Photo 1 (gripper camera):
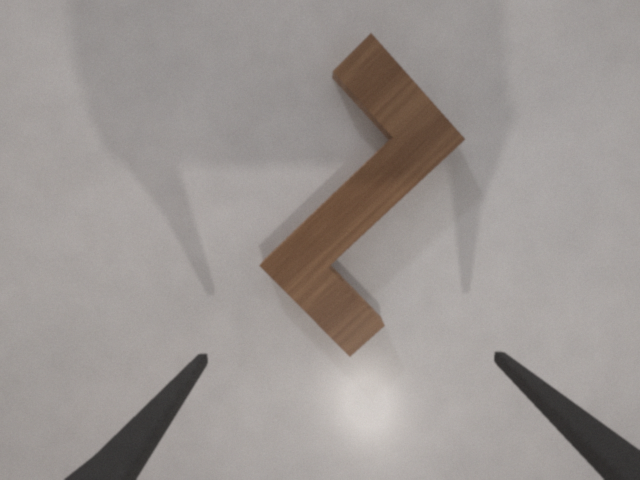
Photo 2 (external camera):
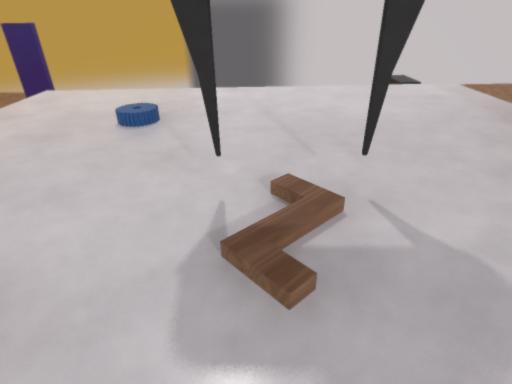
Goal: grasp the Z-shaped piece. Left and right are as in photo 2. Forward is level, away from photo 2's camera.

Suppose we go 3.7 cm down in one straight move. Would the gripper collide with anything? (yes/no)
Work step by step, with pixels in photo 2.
Path of the gripper's tip: [291, 154] to [289, 197]
Height above the table: 3.0 cm to -0.7 cm
After 3.1 cm, a finger hits the table at [223, 189].
Answer: yes
